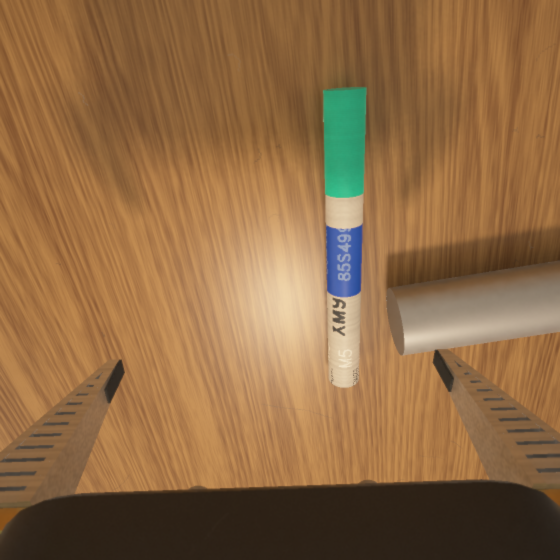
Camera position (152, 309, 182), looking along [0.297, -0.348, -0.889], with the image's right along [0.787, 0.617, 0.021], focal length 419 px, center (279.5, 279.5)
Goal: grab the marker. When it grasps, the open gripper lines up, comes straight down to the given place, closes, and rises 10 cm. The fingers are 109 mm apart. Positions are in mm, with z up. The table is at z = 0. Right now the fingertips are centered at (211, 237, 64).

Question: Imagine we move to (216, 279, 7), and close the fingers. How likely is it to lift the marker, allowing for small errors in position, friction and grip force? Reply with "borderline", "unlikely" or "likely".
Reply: likely
